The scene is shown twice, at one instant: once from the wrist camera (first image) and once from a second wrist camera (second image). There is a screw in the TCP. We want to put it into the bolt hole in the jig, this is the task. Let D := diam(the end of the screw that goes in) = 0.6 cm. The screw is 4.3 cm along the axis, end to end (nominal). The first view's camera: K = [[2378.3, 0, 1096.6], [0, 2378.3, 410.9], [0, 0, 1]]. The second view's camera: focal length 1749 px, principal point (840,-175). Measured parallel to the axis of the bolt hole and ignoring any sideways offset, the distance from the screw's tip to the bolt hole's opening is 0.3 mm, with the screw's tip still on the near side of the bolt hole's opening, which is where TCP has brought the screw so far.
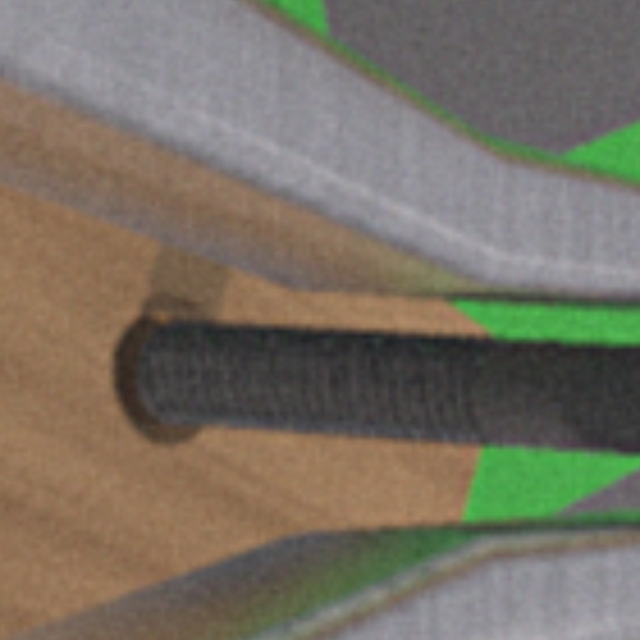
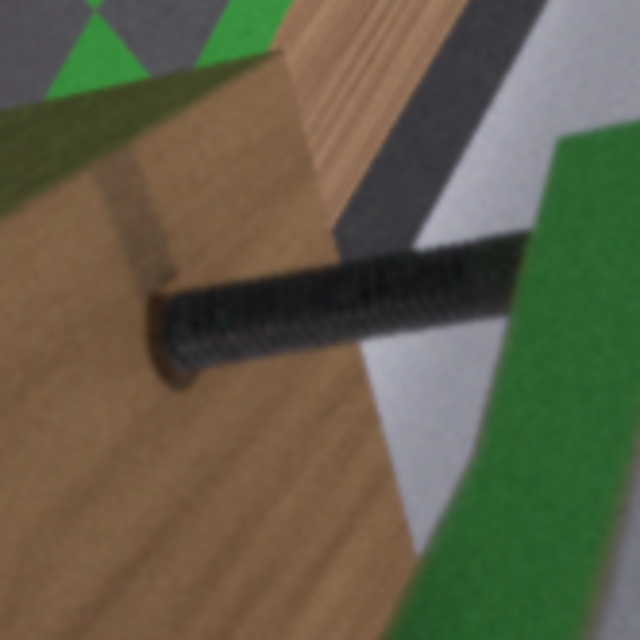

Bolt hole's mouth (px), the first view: (169,369)
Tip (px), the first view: (173,371)
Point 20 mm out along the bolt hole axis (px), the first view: (461,373)
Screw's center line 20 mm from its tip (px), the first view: (467,389)
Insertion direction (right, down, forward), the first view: [-0.92, -0.02, 0.39]
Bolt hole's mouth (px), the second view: (176,330)
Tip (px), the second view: (180,331)
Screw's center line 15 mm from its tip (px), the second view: (380,296)
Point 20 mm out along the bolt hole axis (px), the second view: (439,278)
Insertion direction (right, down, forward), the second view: [-0.97, 0.22, 0.11]
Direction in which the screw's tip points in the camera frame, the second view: [-0.98, 0.19, 0.09]
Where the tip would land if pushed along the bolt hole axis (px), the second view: (177,331)
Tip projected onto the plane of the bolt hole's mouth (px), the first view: (169,371)
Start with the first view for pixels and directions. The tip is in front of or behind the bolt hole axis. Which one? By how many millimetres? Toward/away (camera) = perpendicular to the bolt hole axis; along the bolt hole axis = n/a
0.0 mm
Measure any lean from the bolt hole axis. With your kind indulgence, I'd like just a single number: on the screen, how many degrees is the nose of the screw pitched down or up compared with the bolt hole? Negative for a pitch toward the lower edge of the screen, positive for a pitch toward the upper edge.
+2°
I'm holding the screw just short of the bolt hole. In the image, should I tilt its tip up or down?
Down
